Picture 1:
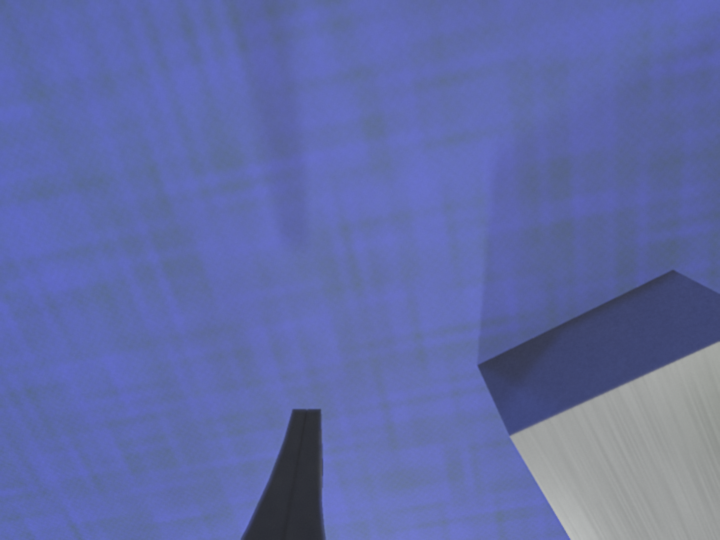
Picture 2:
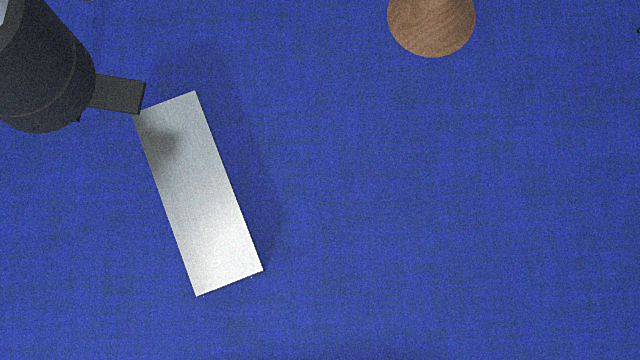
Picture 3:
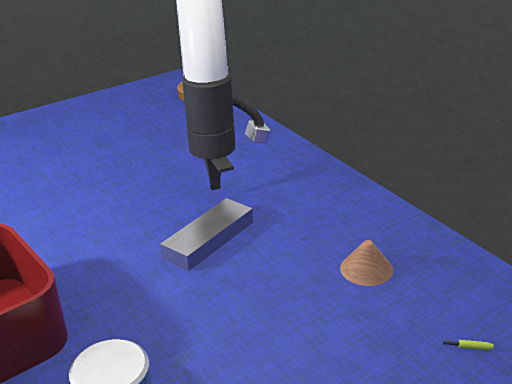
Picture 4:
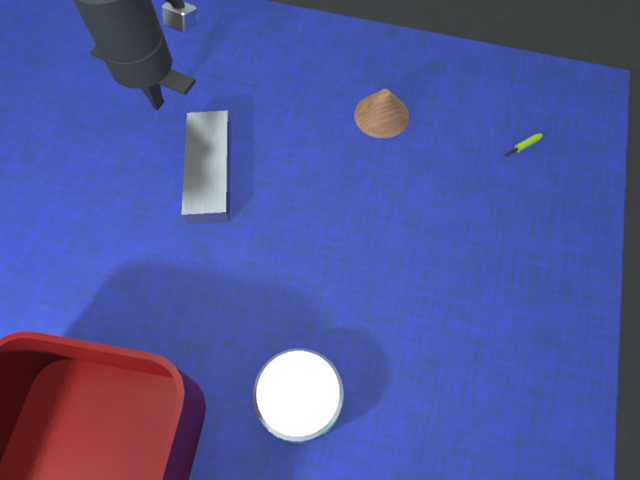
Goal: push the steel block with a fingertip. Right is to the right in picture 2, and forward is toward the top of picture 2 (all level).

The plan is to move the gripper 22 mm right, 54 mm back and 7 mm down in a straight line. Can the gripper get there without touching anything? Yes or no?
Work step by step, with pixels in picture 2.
Path of the gripper's tip: (78, 112) to (107, 187)
Height above the table: 20 mm to 13 mm
Nothing is in the way.
Answer: Yes
